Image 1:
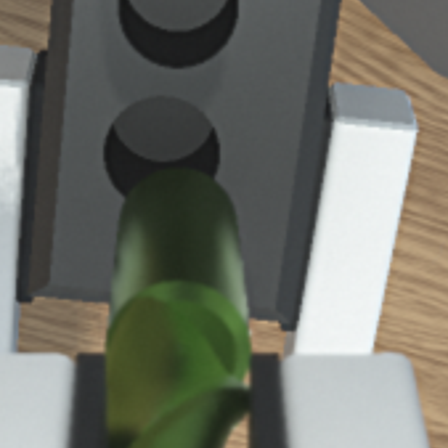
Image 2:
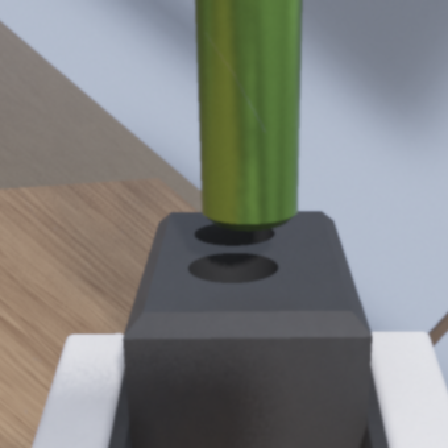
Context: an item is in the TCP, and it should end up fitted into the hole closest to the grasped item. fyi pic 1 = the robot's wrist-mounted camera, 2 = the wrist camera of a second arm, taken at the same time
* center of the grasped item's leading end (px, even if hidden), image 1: (177, 222)
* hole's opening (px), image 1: (161, 154)
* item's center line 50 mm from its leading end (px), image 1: (178, 403)
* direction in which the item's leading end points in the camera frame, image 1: [0.01, -0.43, 0.90]
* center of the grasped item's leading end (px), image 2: (249, 219)
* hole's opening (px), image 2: (233, 267)
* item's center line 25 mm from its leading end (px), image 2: (248, 12)
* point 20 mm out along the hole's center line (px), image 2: (231, 122)
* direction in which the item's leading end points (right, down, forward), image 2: [0.01, 0.88, 0.47]
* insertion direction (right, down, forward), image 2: [0.01, 0.88, 0.47]
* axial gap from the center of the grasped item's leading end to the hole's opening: 8.4 mm
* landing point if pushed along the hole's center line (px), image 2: (250, 279)
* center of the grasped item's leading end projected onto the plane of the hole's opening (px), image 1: (177, 201)
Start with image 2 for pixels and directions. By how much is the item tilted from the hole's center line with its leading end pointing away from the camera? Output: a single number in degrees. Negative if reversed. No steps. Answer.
0
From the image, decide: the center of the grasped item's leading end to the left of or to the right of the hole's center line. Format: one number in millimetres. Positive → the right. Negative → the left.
2.3
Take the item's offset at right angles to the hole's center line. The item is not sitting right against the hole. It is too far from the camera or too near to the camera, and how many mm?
Too near to the camera, by 5.1 mm.
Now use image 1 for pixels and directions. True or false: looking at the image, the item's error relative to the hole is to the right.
True
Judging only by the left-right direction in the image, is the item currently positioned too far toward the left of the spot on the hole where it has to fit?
No
